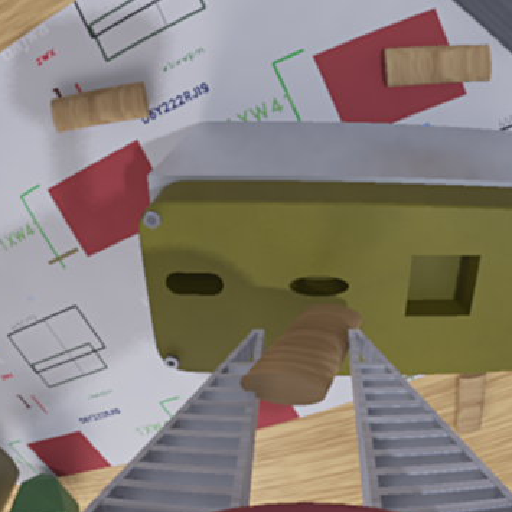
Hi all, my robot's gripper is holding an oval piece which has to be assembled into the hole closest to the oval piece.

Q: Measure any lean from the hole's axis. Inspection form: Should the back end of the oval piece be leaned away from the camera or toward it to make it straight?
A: The back end should be leaned 16° away from the camera.

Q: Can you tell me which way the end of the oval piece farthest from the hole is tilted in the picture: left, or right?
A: Left

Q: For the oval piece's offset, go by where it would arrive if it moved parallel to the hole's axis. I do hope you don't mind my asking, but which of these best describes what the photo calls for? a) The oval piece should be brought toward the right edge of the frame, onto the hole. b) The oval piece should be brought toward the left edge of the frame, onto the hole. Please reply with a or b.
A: b

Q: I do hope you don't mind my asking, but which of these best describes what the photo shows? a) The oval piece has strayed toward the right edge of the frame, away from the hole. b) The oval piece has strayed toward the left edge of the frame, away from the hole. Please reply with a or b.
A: a

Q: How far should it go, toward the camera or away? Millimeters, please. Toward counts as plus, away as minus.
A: +5.3 mm
